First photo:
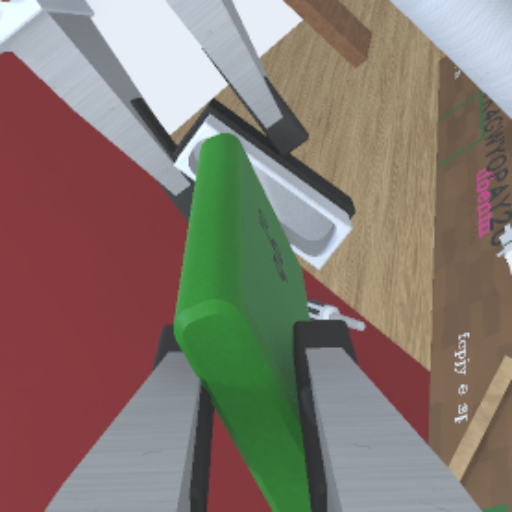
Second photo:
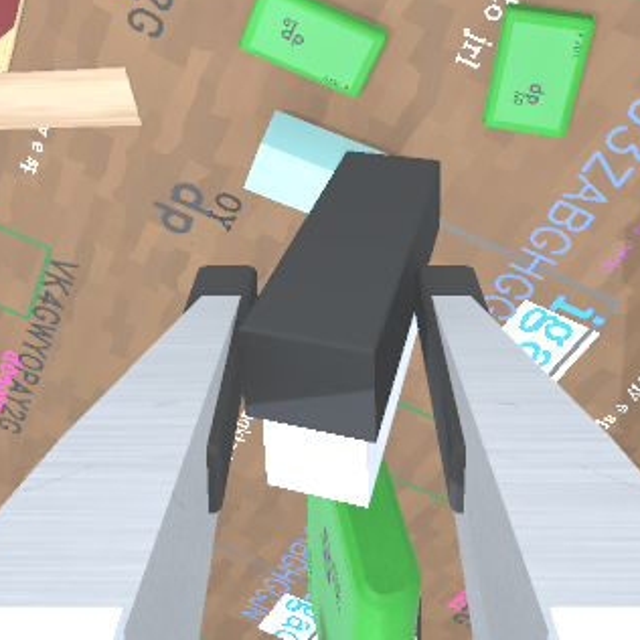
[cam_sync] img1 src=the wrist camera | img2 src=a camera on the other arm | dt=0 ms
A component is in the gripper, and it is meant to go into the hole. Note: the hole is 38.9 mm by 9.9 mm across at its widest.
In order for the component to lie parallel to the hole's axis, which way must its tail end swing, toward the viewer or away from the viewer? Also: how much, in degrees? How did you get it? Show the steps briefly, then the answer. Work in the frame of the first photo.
If it were straight, the component would be seen about 18° from end-on
It's seen about 26° from end-on
Its tail end leans 26 - 18 = 8° away from the viewer, so its tip points toward the viewer
Answer: 8° toward
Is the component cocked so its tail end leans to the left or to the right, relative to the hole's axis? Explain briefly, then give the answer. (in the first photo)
Tip at x=252, y=211
50 mm back along its center line: x=258, y=374
If it were straight, that would be at x=240, y=327
The difference has a component of 22.3 px to the right
At about 7.3 px/mm, that's 22.3 / 7.3 = 3.1 mm
Its tail end leans asin(3.1 / 50) = 4° that way, so its tip points to the left
Answer: Right
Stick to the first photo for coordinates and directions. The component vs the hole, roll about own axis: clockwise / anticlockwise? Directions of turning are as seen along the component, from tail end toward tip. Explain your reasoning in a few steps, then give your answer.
Across its tip, its midline runs from x=238, y=217 to x=266, y=206
Matched to the hole, that would run from x=243, y=222 to x=261, y=200
So it's rolled about 30° clockwise
Answer: Clockwise
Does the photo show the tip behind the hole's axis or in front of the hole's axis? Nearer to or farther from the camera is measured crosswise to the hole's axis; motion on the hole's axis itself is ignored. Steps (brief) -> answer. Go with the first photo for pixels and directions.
The first photo: tip at x=252, y=211, hole at x=263, y=197
The second photo: tip at x=358, y=463, hole at x=361, y=374
Let g be the gap along the axis, d the offset away from the first photo's camera, and s the offset to the right in the first photo
s ≈ -2.1 mm
In the first photo it looks 3.0 mm out along the axis: 0.29 g + 0.96 d + 0.02 s = 3.0
In the second photo it looks 12.0 mm out along the axis: 0.74 g - 0.49 d - 0.45 s = 12.0
Solving: g = 14.2 mm, d = -1.1 mm
Answer: In front
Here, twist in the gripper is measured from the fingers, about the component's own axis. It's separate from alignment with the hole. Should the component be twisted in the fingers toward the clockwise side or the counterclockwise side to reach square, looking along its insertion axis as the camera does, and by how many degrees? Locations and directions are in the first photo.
the clockwise side, 23 degrees
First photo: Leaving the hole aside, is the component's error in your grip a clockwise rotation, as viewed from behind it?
No
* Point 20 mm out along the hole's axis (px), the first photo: x=261, y=227
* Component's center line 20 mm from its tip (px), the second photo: x=354, y=546
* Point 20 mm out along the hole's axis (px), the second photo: x=363, y=482
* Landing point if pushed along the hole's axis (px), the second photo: x=355, y=386
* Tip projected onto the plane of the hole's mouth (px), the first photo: x=254, y=192
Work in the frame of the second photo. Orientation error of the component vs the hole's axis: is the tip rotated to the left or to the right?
Right
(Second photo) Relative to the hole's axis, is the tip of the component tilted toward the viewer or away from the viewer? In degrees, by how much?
8° toward
